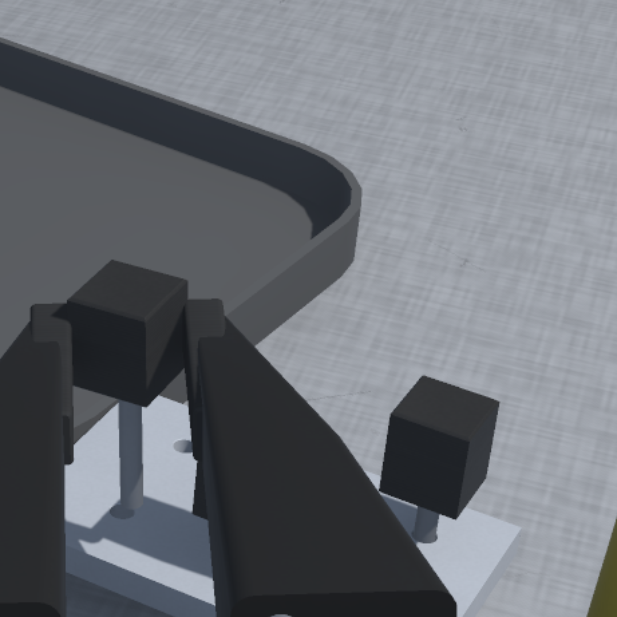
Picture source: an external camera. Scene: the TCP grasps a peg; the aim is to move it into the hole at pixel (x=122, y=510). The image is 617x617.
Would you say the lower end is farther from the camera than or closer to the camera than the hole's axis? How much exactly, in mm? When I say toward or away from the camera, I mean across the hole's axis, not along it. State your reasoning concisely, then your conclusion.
Lower end at (132, 502), hole at (122, 510)
Gap along the axis ≈ 10.3 mm
Pushed straight in, it lands at (128, 548)
Its miss has a component of 36.9 px closer to the camera
Scale that way ≈ 3.37 px/mm
Offset = 36.9 / 3.37 = 10.9 mm
Final answer: 10.9 mm closer
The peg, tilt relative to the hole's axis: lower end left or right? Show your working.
Lower end at (132, 502)
30 mm back along its center line: (129, 360)
If it were straight, that would be at (143, 360)
The difference has a component of 14.2 px left
At about 5.85 px/mm, that's 14.2 / 5.85 = 2.4 mm
Its top leans asin(2.4 / 30) = 5° that way, so its lower end points right
Final answer: right
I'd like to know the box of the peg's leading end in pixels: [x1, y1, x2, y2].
[120, 495, 143, 509]
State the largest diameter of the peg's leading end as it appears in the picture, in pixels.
23
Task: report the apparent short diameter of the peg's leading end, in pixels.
14
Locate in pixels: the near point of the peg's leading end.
(131, 509)
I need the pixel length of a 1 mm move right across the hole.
5.4
